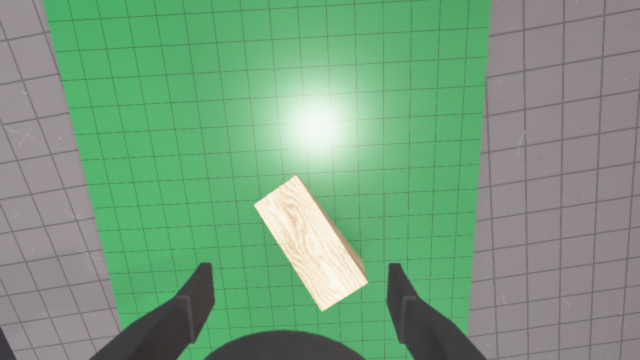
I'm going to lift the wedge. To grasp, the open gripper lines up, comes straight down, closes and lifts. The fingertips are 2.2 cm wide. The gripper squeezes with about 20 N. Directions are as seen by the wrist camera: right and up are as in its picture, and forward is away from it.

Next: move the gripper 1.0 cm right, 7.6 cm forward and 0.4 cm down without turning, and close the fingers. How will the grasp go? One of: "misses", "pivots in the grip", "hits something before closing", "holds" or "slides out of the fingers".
holds

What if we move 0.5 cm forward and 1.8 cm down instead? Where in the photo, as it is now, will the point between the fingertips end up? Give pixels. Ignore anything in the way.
[301, 312]

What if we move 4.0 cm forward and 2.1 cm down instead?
[304, 295]

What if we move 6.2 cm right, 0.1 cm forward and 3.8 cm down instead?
[417, 354]

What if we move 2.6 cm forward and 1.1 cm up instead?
[303, 252]

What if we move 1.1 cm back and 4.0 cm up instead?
[299, 210]

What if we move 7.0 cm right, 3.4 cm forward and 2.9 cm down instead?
[414, 312]

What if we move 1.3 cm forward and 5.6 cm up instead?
[301, 178]
